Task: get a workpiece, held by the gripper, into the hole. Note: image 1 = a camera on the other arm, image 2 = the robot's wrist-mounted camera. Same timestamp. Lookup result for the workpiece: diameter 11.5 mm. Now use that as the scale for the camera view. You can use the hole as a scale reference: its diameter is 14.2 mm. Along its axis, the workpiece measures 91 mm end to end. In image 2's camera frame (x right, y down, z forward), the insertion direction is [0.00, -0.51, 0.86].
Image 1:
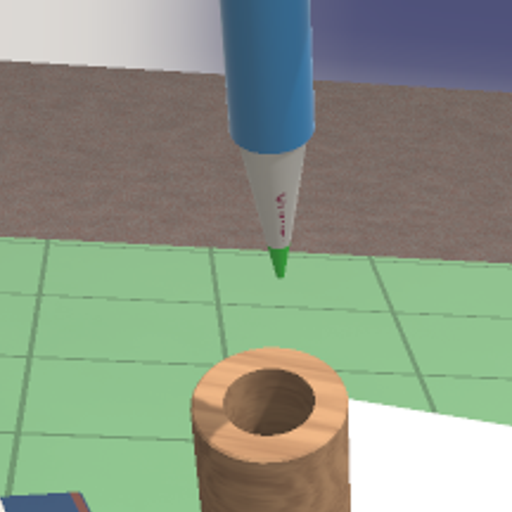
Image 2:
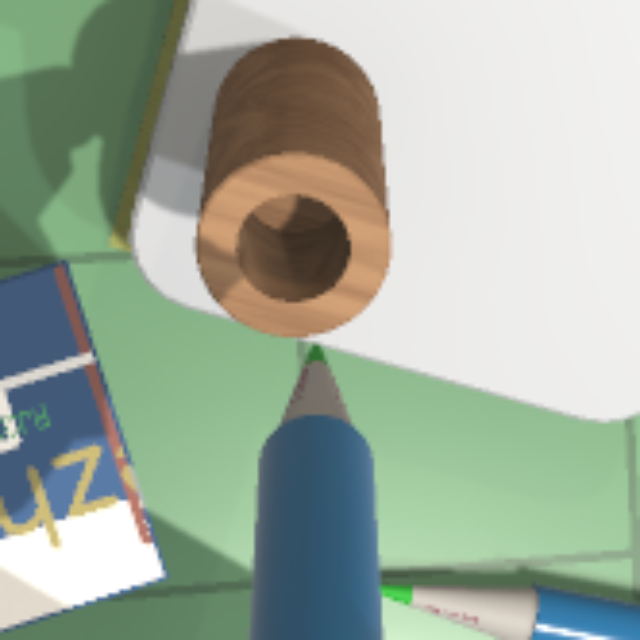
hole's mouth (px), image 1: (269, 401)
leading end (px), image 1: (280, 276)
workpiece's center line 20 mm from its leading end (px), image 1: (274, 168)
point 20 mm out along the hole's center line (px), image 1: (262, 306)
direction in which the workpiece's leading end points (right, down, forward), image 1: [0.03, 0.76, 0.65]
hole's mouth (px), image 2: (293, 249)
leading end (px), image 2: (316, 348)
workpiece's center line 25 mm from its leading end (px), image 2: (316, 455)
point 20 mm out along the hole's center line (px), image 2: (291, 316)
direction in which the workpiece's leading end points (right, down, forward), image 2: [0.00, -0.51, 0.86]
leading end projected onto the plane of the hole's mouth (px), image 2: (316, 255)
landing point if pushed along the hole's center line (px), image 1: (287, 404)
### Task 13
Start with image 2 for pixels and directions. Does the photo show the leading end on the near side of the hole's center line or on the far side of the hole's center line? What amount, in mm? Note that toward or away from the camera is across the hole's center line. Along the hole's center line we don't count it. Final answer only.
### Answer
0.8 mm to the far side
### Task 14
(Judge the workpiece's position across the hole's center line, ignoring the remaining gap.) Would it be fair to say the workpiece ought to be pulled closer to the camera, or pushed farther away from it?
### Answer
pulled
